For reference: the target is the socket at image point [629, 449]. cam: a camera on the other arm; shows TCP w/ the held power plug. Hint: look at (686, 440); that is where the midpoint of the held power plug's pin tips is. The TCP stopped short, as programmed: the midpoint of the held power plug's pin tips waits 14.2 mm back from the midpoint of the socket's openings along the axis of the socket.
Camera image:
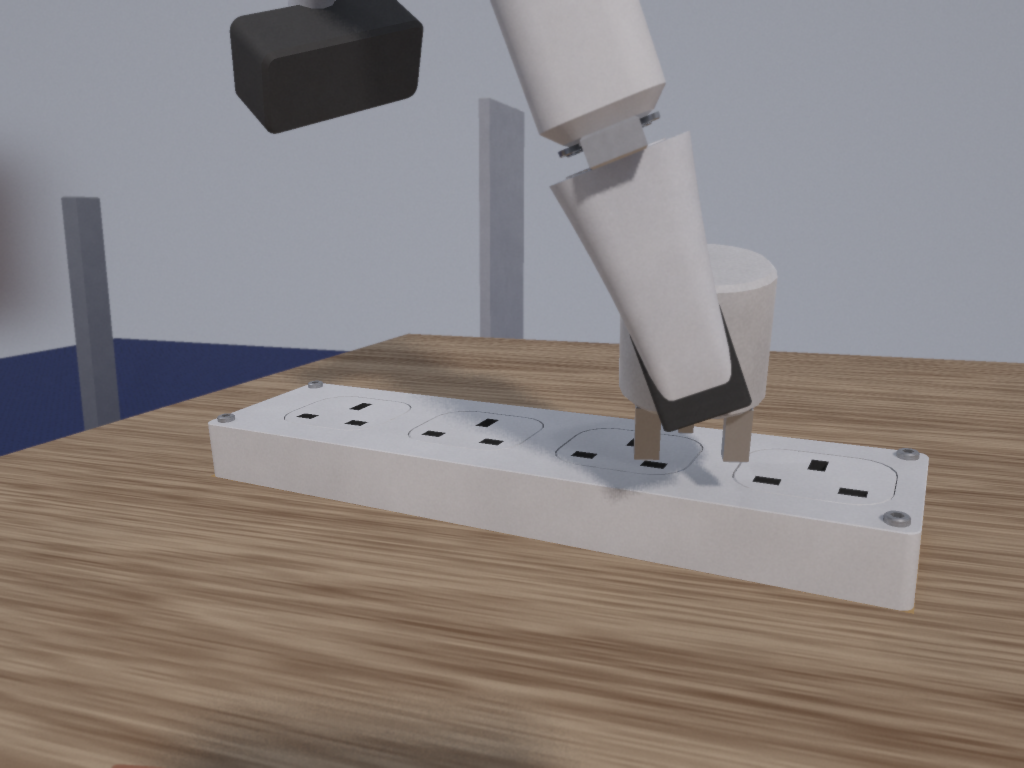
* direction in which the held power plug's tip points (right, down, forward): [0.03, 0.91, 0.41]
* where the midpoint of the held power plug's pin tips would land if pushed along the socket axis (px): (685, 490)
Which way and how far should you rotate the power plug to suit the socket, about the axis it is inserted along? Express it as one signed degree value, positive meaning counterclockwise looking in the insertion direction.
-21°
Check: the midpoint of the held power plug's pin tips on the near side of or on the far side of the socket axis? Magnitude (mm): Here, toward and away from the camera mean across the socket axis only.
31 mm to the near side
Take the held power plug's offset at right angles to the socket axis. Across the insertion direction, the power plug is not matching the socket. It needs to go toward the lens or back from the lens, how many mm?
Back from the lens, 31 mm.
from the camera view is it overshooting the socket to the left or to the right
to the right
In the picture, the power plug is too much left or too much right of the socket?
Too much right
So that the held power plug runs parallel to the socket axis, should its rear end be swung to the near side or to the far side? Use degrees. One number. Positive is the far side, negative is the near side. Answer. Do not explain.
9
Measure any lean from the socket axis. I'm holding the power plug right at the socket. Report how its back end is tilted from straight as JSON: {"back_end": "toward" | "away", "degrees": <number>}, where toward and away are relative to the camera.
{"back_end": "toward", "degrees": 9}
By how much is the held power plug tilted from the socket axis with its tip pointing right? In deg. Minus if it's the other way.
-2
